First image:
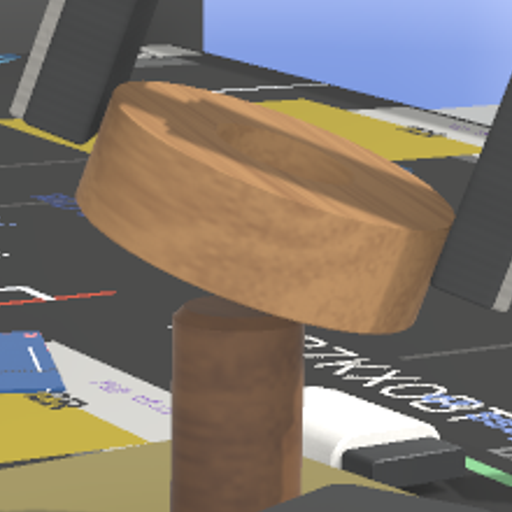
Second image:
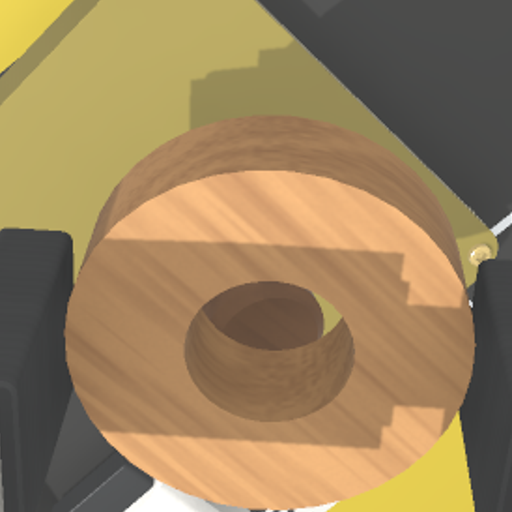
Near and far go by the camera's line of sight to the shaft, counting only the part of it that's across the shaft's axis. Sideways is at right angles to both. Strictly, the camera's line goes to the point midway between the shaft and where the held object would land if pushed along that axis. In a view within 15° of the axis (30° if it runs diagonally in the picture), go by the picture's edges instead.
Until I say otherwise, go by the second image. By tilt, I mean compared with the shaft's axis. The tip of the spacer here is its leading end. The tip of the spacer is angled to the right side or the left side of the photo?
It is angled to the right side.
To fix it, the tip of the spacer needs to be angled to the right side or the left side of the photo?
It needs to be angled to the left side.
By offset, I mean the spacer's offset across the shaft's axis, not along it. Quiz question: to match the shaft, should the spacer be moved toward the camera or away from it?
Away from it
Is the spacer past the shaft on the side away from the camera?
No
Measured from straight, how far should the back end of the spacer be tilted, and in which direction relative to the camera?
10°, away from the camera
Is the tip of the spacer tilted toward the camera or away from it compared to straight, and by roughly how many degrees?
Away from the camera, 10°
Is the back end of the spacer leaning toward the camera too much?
Yes
